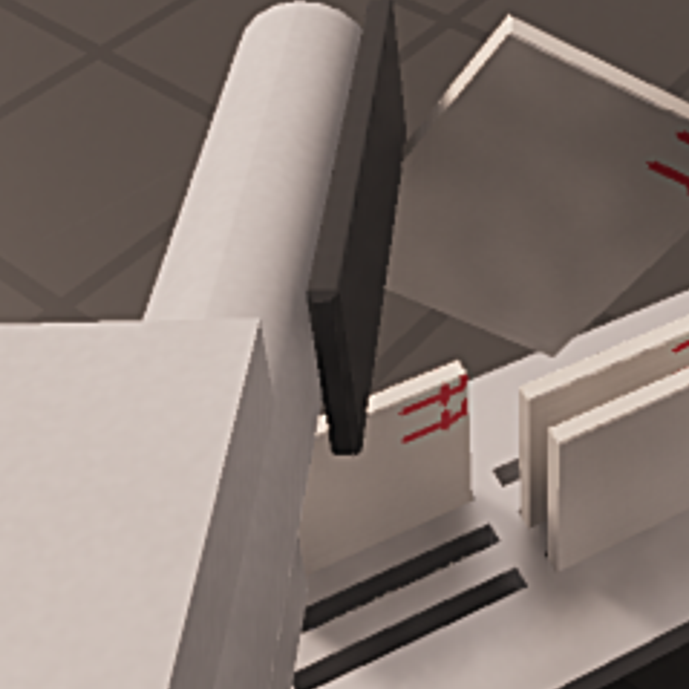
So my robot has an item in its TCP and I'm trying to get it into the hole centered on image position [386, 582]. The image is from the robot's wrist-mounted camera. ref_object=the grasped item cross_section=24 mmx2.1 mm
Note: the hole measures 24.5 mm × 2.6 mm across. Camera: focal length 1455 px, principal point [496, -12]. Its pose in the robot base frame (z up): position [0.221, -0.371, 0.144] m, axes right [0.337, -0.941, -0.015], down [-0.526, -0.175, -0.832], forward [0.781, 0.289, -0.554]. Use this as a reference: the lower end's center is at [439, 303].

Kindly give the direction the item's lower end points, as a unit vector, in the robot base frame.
[-0.07, 0.53, -0.84]

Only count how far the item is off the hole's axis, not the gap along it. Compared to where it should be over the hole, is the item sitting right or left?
right

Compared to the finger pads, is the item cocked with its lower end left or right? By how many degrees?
Left, 34°

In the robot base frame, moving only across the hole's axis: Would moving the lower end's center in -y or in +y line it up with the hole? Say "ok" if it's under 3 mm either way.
+y

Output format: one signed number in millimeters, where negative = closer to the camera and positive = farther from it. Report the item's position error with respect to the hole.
4.8

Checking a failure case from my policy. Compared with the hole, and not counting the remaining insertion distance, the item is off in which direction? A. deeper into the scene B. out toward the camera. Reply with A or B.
A

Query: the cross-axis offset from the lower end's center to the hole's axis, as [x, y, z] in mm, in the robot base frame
[-7.3, 4.1, 0.0]

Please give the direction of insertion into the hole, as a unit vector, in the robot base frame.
[0.00, 0.00, -1.00]

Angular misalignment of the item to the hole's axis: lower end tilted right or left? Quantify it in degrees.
Left, 31°

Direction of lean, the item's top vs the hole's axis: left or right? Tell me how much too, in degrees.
Right, 31°

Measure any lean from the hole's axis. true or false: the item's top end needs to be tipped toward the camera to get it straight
false

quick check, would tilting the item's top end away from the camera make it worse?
no

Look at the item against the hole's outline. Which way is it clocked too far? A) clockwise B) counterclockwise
A

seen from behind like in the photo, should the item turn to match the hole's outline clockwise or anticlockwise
anticlockwise
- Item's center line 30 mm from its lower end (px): [626, 103]
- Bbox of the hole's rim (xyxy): [266, 522, 501, 646]
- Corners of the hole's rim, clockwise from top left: [266, 625], [489, 522], [501, 541], [275, 646]
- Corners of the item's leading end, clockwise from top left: [322, 244], [552, 340], [552, 359], [319, 263]
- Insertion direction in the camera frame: [0.01, 0.83, 0.55]
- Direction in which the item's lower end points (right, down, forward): [-0.51, 0.65, 0.57]
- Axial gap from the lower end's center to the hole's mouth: 33.4 mm
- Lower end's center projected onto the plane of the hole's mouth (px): [451, 533]
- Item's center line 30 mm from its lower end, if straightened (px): [425, 32]
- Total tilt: 32°
